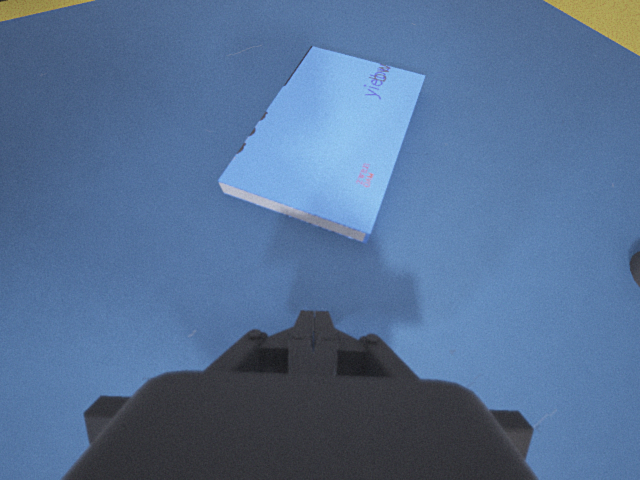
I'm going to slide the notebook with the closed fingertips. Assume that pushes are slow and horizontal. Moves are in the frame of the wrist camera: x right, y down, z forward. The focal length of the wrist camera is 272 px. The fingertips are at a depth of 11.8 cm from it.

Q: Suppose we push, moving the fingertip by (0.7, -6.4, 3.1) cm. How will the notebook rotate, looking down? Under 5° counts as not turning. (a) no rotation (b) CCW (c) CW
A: a
